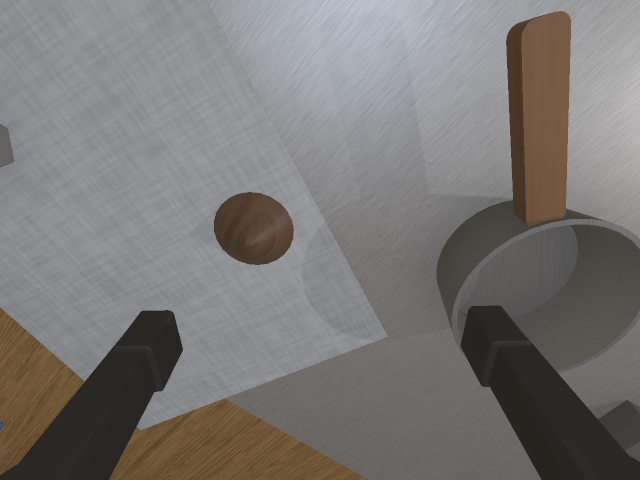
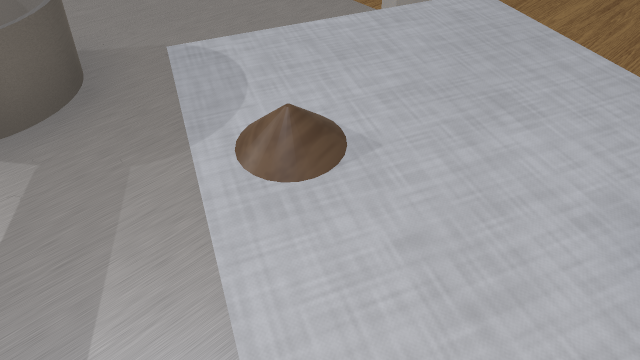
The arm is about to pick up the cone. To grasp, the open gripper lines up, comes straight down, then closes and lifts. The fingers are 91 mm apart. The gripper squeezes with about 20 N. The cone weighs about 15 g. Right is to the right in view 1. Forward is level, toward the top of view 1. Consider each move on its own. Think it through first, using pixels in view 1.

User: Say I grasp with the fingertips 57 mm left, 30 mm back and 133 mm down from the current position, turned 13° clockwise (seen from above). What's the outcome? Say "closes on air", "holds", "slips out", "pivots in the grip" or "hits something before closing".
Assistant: Open fingertips: (175, 224) and (303, 247)
Their height above the table: 14 mm
Way in: clear.
The fingers overlap it by 10 mm from their tips.
They meet a corner or a slope.
That's too steep for friction to hold.
Answer: slips out

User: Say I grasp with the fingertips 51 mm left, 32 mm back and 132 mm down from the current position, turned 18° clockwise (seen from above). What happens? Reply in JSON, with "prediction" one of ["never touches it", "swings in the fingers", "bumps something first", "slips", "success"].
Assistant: Open fingertips: (184, 222) and (309, 256)
Their height above the table: 15 mm
Way in: clear.
The fingers overlap it by 9 mm from their tips.
They meet a corner or a slope.
That's too steep for friction to hold.
Answer: {"prediction": "slips"}
